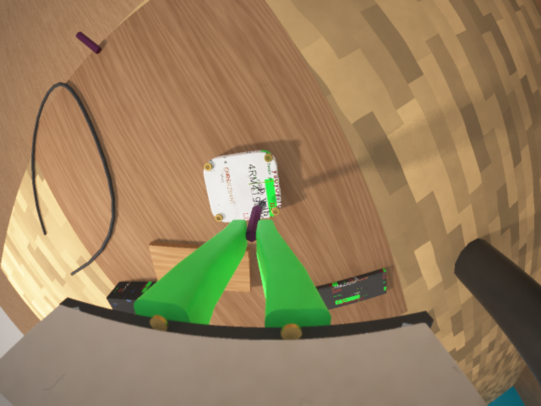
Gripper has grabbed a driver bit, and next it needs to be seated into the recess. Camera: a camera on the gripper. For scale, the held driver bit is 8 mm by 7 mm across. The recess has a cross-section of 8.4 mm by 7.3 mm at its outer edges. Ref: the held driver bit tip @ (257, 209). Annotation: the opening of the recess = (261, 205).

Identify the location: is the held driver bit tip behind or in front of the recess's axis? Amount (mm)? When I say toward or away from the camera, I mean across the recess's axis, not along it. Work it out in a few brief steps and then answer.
Tip at (257, 209), recess at (261, 205)
Gap along the axis ≈ 9.0 mm
Pushed straight in, it lands at (257, 205)
Its miss has a component of 1.0 px away from the viewer
Scale that way ≈ 1.15 px/mm
Offset = 1.0 / 1.15 = 0.9 mm
=> behind, 0.9 mm
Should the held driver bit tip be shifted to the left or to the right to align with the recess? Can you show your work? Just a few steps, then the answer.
Tip at (257, 209), recess at (261, 205)
Gap along the axis ≈ 9.0 mm
Pushed straight in, it lands at (257, 205)
Its miss has a component of 3.9 px to the left
Scale that way ≈ 1.23 px/mm
Offset = 3.9 / 1.23 = 3.2 mm
=> right
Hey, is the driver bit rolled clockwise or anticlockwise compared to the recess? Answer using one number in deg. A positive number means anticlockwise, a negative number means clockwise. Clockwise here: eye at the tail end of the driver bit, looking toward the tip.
-8
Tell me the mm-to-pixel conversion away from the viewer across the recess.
1.2
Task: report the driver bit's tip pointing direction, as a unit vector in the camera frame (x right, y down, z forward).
[0.02, -0.34, 0.94]
